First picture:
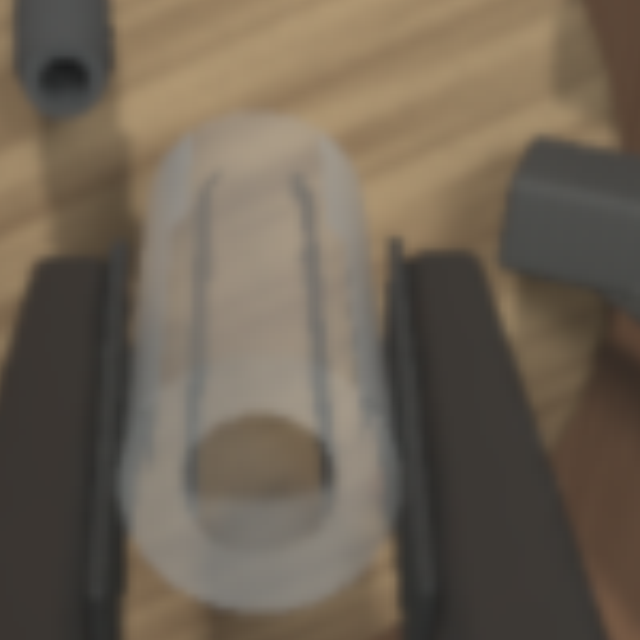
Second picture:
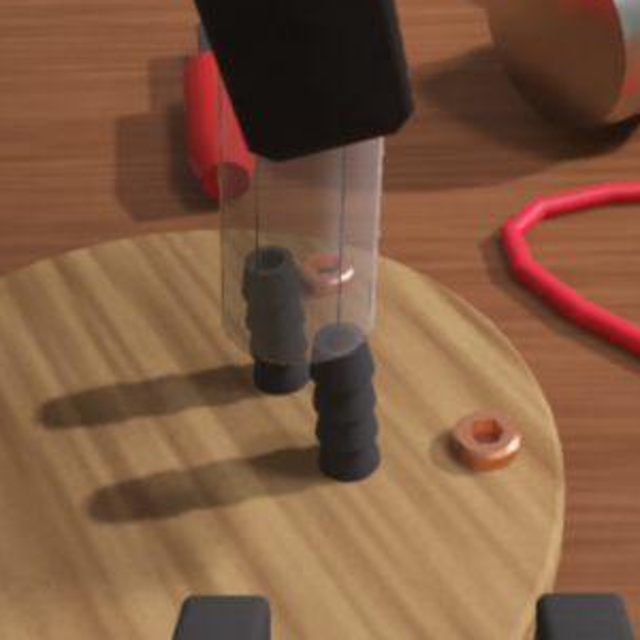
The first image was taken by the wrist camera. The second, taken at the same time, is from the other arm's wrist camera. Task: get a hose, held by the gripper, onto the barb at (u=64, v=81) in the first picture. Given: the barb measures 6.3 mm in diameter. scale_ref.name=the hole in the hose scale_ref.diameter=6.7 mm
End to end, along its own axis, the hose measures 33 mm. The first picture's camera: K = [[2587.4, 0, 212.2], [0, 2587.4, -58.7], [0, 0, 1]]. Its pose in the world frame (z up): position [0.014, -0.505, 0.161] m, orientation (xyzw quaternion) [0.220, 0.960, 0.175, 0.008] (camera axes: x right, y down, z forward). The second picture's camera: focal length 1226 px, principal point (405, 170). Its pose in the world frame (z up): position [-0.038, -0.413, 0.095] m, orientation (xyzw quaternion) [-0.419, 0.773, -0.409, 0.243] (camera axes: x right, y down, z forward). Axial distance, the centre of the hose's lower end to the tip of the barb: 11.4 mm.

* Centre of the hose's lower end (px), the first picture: (256, 213)
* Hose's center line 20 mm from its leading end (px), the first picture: (258, 359)
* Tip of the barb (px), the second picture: (339, 339)
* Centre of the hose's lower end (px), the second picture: (298, 320)
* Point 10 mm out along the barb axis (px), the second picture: (332, 252)
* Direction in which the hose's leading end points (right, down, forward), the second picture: [-0.06, 0.88, 0.47]
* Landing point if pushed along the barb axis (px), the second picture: (308, 423)
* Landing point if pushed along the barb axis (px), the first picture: (241, 129)
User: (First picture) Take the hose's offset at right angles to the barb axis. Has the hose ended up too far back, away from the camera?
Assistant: Yes
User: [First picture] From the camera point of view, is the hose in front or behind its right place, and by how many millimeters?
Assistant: Behind, 4 mm
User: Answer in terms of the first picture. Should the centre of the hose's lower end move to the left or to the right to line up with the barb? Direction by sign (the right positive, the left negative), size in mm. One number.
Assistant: -10
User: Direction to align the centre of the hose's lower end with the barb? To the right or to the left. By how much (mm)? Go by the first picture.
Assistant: Left, 10 mm
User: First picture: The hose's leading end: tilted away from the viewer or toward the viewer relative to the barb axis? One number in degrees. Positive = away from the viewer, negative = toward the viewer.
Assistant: 5.9
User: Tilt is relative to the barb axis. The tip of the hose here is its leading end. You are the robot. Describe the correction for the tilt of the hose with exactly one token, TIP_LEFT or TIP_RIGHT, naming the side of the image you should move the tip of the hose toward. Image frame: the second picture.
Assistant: TIP_RIGHT
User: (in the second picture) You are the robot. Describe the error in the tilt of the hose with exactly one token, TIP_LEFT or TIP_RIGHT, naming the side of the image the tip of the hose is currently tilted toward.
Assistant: TIP_LEFT
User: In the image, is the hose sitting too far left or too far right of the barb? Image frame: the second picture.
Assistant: Left
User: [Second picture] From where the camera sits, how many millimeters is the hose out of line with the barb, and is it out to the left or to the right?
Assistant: 3 mm, to the left
